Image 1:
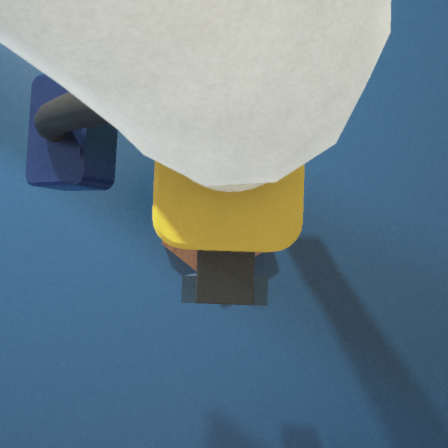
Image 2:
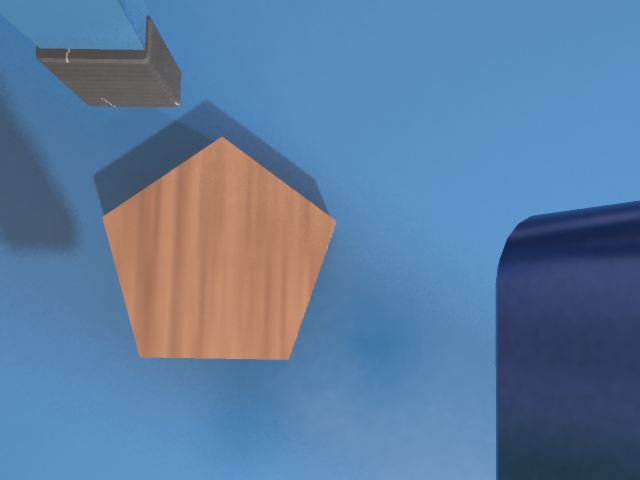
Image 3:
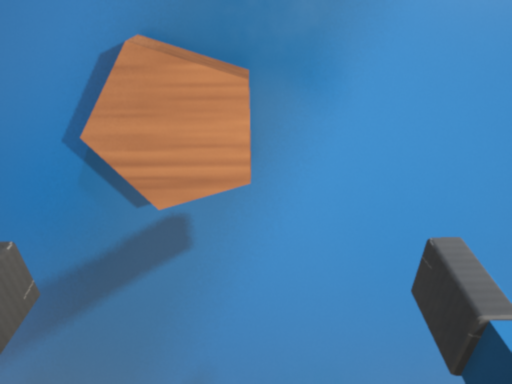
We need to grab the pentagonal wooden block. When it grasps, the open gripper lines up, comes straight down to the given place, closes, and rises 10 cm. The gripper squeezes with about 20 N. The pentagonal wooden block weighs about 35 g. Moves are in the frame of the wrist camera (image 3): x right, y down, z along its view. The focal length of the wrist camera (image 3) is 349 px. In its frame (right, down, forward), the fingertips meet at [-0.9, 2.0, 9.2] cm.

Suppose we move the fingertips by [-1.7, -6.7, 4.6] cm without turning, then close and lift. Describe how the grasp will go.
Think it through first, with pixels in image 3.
Open fingertips: [62, 73] and [319, 69]
Their height above the table: 1.0 cm
Way in: clear.
The fingers overlap it by 0.6 cm from their tips.
Width at the pads: 5.8 cm
Once gripped, the pads press on it about 20° from head-on.
Weight: about 35 g
Center of mass: [177, 129], 2.4 cm horizontally from the middle of where it's gripped
The pads can hold that.
Answer: It's held firmly, and lifts cleanly.
